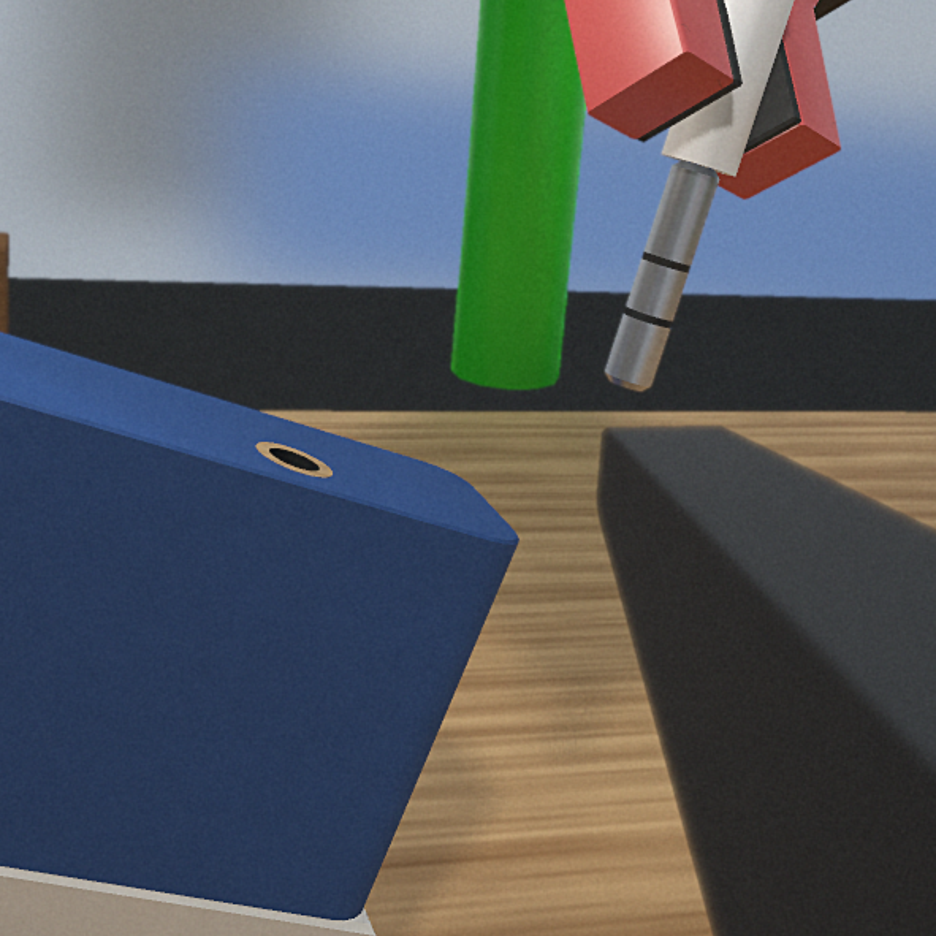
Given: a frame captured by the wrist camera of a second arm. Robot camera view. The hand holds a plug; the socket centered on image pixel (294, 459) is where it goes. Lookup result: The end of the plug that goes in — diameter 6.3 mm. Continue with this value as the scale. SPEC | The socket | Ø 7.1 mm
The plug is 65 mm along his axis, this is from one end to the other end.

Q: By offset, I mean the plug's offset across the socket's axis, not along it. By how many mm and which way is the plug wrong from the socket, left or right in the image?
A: 36.5 mm right

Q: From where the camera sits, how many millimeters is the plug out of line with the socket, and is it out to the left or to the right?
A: 36.5 mm, to the right

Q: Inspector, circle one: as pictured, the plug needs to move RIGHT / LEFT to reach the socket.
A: Left

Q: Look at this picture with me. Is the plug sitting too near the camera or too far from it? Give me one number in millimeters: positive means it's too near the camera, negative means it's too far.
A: -5.7 mm

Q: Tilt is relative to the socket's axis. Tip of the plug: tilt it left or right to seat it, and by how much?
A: Left by 5.0°
